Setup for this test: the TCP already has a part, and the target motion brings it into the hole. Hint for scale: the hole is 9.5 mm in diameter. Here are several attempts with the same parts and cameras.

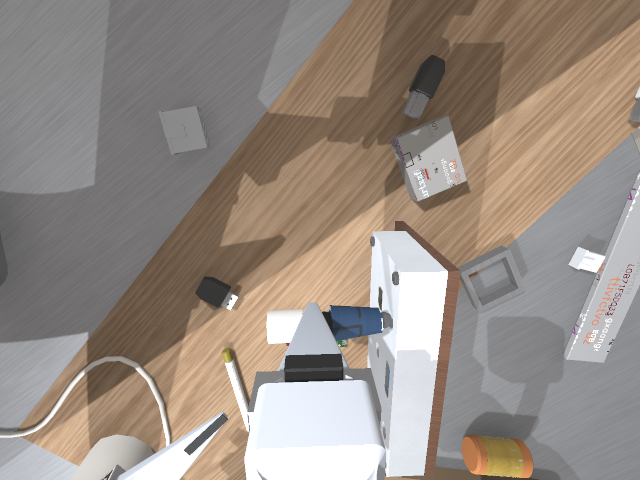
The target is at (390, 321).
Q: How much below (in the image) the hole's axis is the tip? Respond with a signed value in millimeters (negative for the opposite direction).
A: -1.1
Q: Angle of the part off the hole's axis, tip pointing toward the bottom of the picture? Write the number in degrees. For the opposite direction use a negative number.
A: -2
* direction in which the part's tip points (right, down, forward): [1.00, -0.05, 0.06]
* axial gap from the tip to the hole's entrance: 1.2 mm

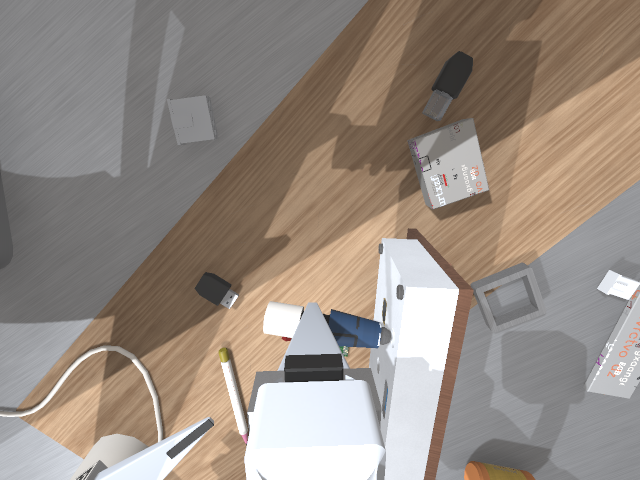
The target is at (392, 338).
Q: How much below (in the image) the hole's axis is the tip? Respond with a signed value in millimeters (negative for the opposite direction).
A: -0.4
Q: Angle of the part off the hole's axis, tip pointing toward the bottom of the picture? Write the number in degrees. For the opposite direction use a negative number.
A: 6
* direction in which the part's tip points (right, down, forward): [0.99, 0.14, -0.08]
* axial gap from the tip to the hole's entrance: 0.5 mm

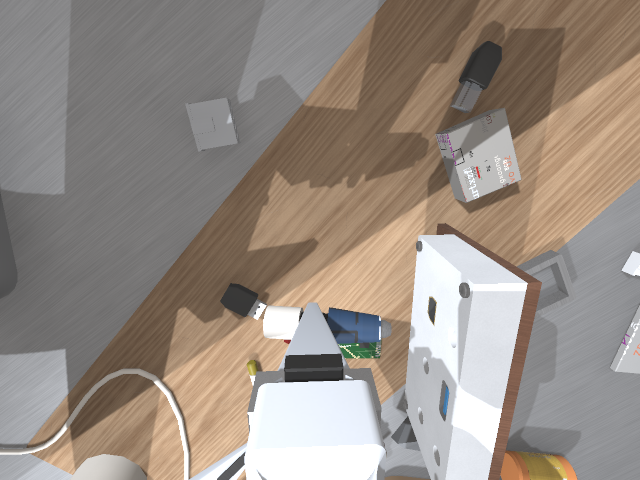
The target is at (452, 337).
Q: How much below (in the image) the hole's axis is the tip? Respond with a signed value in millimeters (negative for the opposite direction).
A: -4.8
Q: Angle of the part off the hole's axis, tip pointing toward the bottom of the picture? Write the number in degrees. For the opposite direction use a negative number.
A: 5
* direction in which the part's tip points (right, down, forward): [0.99, 0.03, -0.12]
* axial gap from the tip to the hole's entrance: 28.2 mm

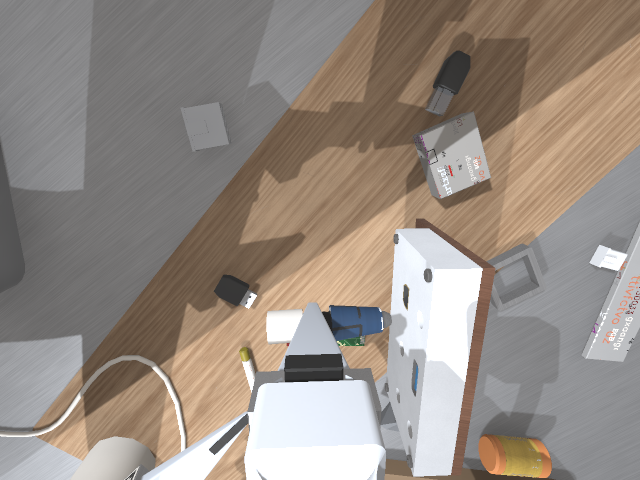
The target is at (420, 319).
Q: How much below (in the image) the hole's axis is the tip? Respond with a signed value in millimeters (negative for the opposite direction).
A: -0.7
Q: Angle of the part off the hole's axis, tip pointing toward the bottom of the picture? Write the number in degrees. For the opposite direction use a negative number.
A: -2
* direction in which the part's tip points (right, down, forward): [1.00, -0.05, 0.06]
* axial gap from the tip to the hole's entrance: 16.8 mm

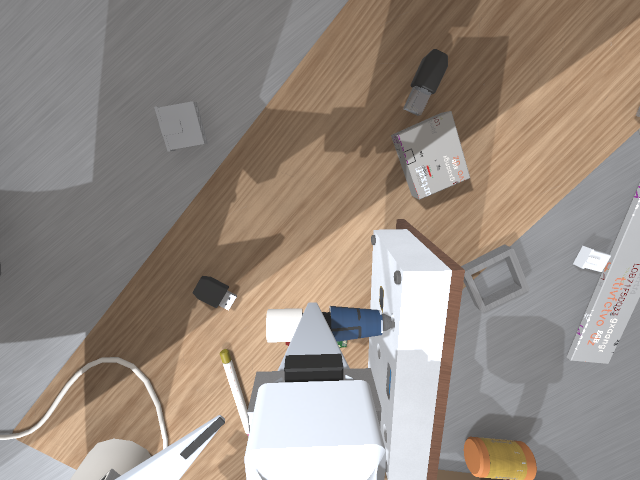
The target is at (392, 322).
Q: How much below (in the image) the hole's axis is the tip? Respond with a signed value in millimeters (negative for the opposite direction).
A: 0.0
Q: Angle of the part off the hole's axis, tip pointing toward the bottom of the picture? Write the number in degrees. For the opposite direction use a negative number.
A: 0
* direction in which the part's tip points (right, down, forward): [1.00, -0.02, 0.03]
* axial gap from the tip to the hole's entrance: 1.1 mm

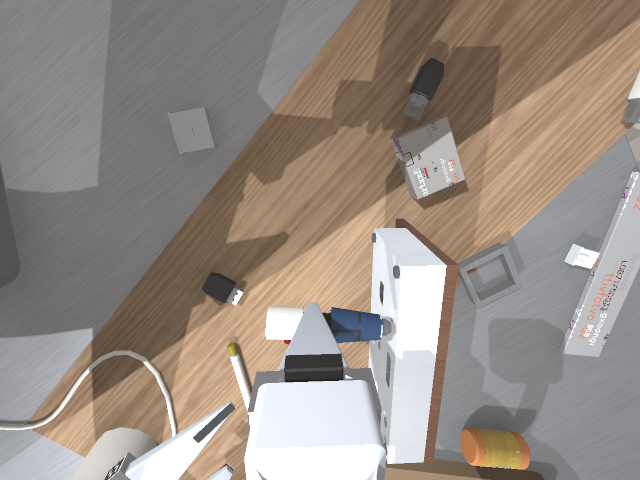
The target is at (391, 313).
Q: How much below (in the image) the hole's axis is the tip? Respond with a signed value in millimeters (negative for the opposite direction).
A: 7.3
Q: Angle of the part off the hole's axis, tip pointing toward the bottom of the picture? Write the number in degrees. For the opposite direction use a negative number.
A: 4
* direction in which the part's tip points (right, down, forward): [1.00, 0.05, 0.03]
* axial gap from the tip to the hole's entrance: 4.2 mm

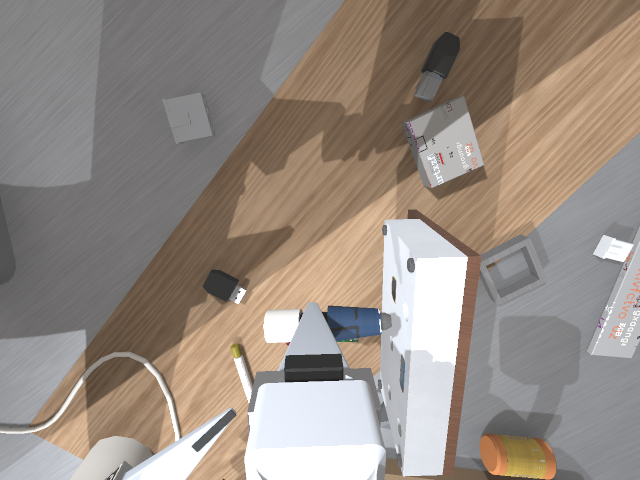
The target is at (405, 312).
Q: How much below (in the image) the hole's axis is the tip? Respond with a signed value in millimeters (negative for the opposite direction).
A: 4.2
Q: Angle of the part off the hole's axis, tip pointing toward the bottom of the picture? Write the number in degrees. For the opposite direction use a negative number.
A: -1
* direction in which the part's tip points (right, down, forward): [0.99, -0.07, -0.10]
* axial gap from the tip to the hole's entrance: 8.1 mm

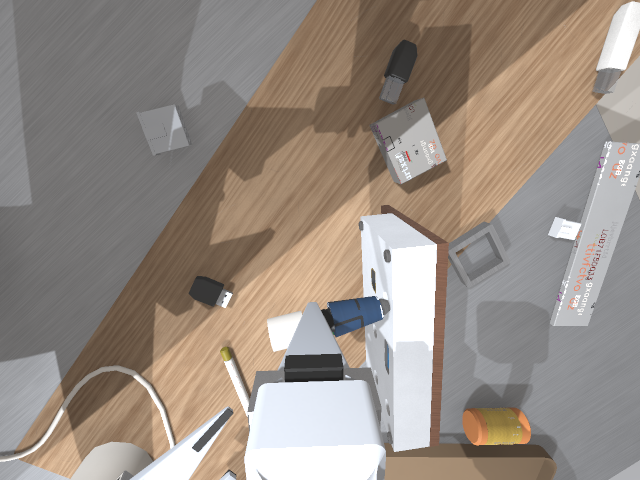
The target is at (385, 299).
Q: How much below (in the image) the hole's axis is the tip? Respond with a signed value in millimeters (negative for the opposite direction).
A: 3.2
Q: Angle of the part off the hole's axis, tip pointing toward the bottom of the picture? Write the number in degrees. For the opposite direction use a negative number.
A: -7
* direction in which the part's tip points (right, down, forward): [0.97, -0.21, 0.13]
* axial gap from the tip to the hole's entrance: 0.5 mm
